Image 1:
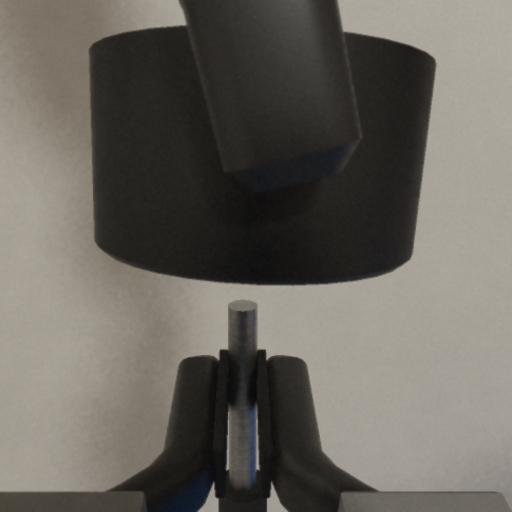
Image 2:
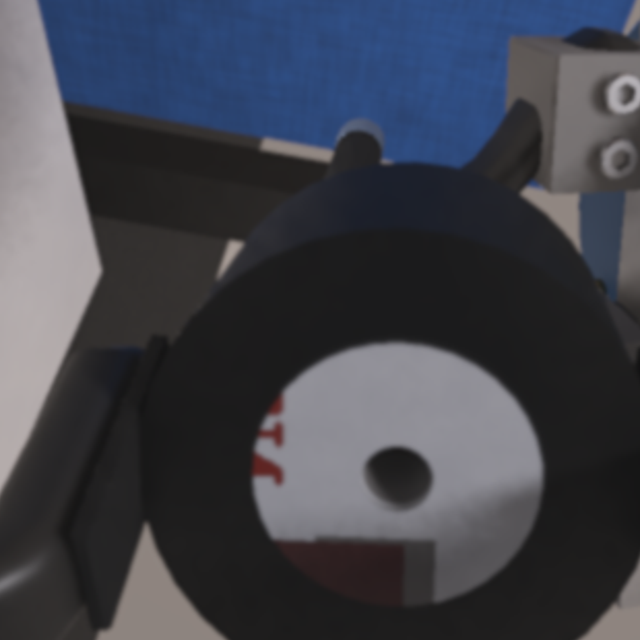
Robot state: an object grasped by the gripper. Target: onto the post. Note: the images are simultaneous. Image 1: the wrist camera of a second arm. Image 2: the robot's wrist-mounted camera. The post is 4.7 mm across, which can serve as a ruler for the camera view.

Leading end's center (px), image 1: (252, 242)
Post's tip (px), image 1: (242, 305)
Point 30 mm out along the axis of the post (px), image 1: (242, 105)
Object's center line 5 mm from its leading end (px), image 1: (254, 203)
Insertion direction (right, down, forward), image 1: [0.00, 0.97, 0.25]
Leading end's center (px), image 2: (409, 352)
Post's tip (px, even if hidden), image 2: (320, 306)
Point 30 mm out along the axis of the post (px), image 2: (280, 470)
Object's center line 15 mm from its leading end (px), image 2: (401, 434)
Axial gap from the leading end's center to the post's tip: 12.6 mm
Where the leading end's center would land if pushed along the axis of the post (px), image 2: (410, 298)
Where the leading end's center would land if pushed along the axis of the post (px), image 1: (252, 332)
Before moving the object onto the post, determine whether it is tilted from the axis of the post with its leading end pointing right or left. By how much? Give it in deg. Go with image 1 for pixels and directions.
2° left
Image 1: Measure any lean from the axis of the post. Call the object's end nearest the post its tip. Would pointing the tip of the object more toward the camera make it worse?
Yes
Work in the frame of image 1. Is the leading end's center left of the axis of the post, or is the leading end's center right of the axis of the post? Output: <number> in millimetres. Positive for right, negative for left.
1.3
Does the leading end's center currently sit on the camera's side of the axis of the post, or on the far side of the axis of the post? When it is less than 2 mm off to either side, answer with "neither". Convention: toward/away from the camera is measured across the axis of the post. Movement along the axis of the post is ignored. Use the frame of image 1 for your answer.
Camera's side
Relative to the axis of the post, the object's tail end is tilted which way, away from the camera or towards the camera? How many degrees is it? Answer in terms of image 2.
2° towards
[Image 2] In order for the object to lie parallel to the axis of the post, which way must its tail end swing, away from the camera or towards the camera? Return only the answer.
Away
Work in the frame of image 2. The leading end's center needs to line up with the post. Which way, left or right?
Left
